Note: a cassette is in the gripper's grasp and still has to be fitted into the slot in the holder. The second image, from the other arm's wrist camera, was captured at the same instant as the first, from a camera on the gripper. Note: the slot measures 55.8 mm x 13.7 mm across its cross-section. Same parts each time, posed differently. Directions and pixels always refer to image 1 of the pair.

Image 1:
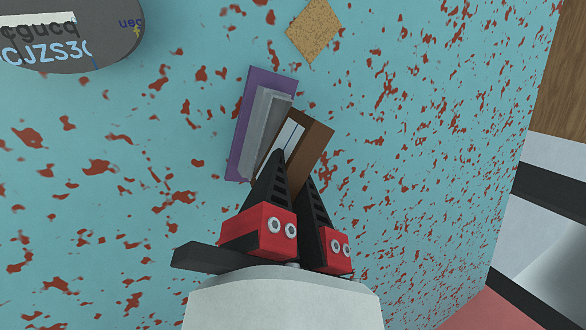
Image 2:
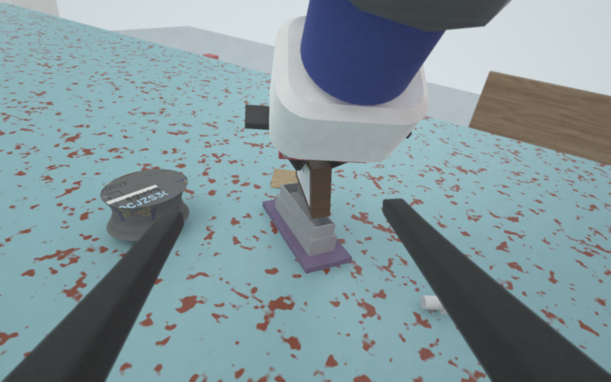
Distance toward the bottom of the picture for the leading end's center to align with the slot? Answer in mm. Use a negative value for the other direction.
-2.3

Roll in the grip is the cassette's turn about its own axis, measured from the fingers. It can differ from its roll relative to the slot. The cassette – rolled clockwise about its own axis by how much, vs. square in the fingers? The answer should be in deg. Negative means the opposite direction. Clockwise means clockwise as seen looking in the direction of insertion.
-6

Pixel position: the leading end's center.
(278, 149)

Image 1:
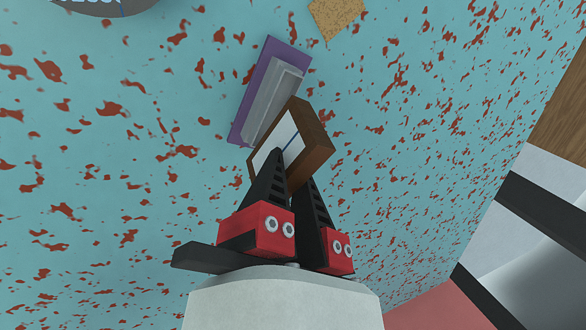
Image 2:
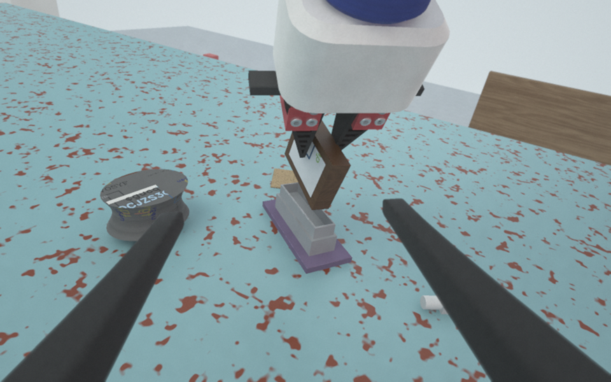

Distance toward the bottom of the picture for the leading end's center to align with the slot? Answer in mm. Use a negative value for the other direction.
-1.3

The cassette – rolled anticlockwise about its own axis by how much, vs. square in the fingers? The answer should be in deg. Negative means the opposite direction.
10

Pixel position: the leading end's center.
(275, 133)

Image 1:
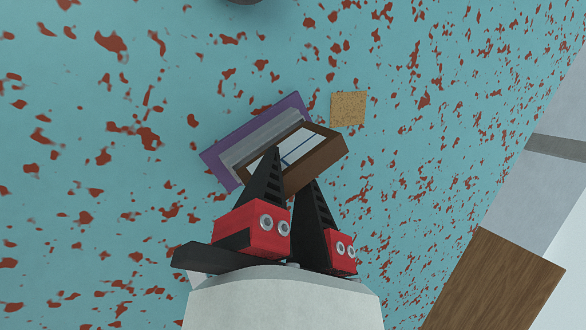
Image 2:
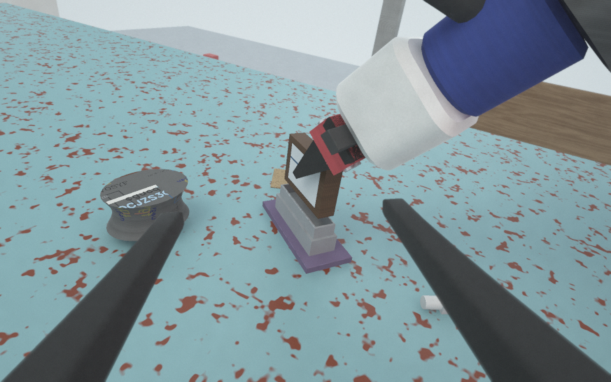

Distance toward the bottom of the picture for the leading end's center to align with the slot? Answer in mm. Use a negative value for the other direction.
0.0

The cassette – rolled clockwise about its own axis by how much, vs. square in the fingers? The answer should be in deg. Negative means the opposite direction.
25

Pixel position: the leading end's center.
(276, 152)
